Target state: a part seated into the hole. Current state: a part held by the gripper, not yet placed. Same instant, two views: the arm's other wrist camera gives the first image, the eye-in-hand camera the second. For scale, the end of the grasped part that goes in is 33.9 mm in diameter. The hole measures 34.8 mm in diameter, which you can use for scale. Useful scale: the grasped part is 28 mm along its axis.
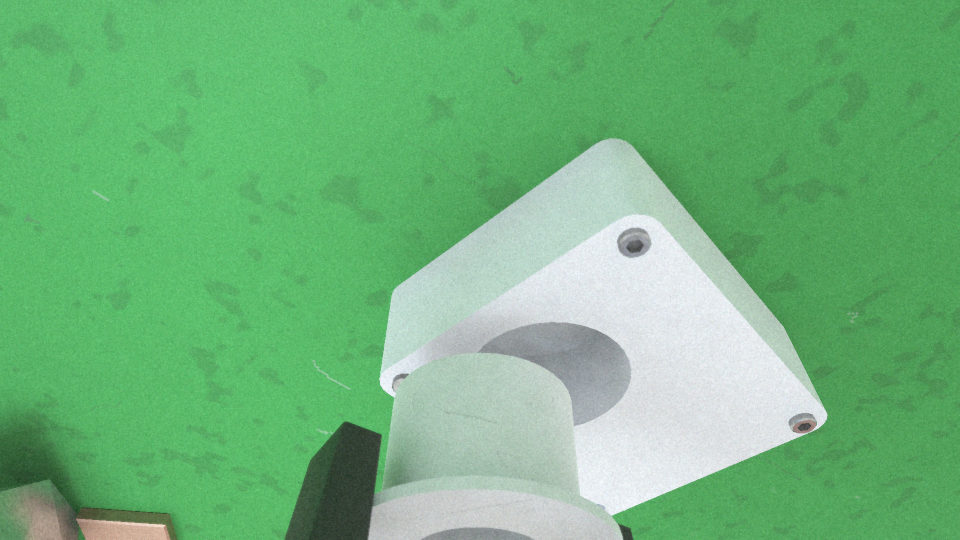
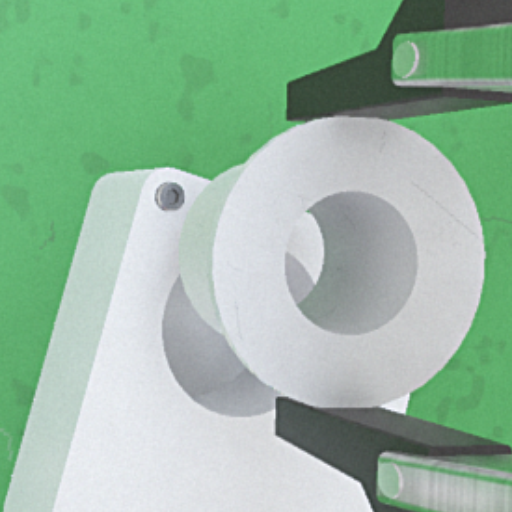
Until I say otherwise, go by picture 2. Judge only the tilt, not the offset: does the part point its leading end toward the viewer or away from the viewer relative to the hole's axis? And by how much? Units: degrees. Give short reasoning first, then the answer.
If it were straight, the part would be seen about 30° from end-on
It's seen about 27° from end-on
Its back end leans 30 - 27 = 3° toward the viewer, so its leading end points away from the viewer
Final answer: Away, 3°

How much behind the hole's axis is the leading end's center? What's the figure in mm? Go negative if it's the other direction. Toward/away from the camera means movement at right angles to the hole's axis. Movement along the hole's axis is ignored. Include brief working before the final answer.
Picture 2: leading end at (266, 253), hole at (244, 327)
Picture 1: leading end at (482, 408), hole at (548, 380)
Let g be the gap along the axis, d the offset away from picture 2's camera, and s the offset downward in picture 2
s ≈ -14.5 mm
In picture 2 it looks 1.1 mm out along the axis: 0.5 g + 0.86 d + 0.06 s = 1.1
In picture 1 it looks 4.1 mm out along the axis: 0.77 g - 0.43 d + 0.48 s = 4.1
Solving: g = 11.8 mm, d = -4.6 mm
Final answer: -4.6

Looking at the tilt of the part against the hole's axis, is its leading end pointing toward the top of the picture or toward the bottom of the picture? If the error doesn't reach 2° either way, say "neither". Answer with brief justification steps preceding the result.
Leading end at (266, 253)
20 mm back along its center line: (323, 260)
If it were straight, that would be at (331, 258)
The difference has a component of 3.0 px toward the bottom of the picture
At about 6.14 px/mm, that's 3.0 / 6.14 = 0.5 mm
Its back end leans asin(0.5 / 20) = 1° that way, so its leading end points toward the top of the picture
Final answer: neither

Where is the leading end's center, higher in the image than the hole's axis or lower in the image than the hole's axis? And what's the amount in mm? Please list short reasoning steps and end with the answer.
Leading end at (266, 253), hole at (244, 327)
Gap along the axis ≈ 11.9 mm
Pushed straight in, it lands at (234, 250)
Its miss has a component of 74.8 px toward the top of the picture
Scale that way ≈ 5.17 px/mm
Offset = 74.8 / 5.17 = 14.5 mm
Final answer: Higher, 14.5 mm

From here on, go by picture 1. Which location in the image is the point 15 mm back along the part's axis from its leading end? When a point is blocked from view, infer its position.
(481, 481)

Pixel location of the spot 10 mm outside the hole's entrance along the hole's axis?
(552, 419)

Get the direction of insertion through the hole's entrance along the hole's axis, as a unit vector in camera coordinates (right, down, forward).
[0.00, -0.65, 0.76]

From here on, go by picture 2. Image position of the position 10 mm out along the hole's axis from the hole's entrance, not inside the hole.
(272, 333)

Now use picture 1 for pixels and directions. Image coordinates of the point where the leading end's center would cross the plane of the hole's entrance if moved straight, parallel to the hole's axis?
(482, 361)
